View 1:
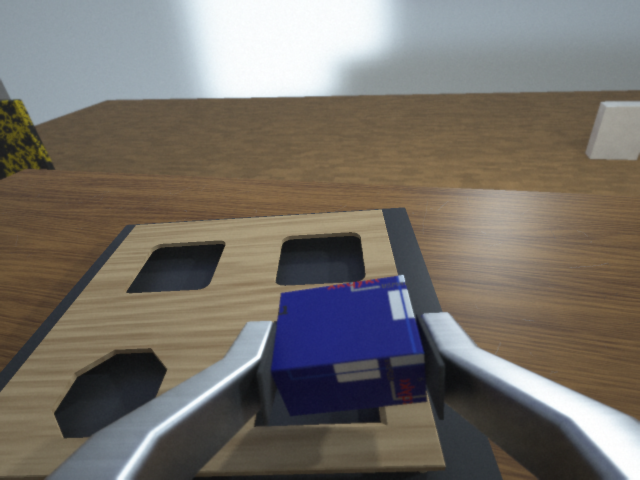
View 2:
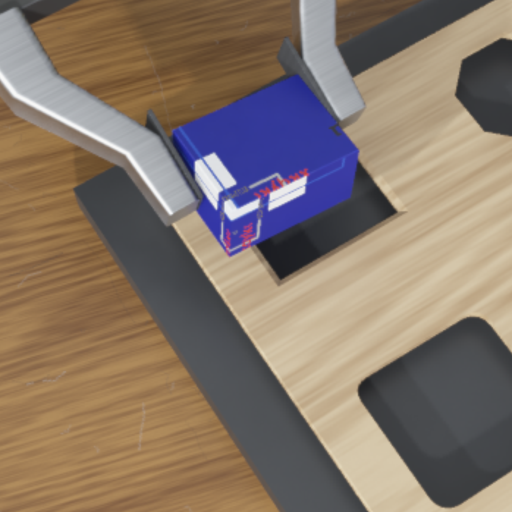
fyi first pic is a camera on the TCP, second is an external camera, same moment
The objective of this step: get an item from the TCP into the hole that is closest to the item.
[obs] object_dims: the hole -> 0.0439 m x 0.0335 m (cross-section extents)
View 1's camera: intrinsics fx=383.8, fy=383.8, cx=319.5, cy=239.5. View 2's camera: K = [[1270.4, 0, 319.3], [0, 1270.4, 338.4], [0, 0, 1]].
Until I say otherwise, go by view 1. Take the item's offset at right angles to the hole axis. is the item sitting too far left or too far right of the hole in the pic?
too far right
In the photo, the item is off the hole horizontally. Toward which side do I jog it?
The left side
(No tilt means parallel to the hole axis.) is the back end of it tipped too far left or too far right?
left
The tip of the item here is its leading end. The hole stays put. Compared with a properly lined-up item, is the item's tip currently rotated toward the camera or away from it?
The tip is rotated 2° away from the camera.
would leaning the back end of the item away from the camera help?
yes
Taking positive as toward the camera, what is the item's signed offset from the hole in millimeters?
+6 mm
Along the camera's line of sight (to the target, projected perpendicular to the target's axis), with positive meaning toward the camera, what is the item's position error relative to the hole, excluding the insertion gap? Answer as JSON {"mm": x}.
{"mm": 6}
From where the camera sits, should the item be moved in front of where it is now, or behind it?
behind
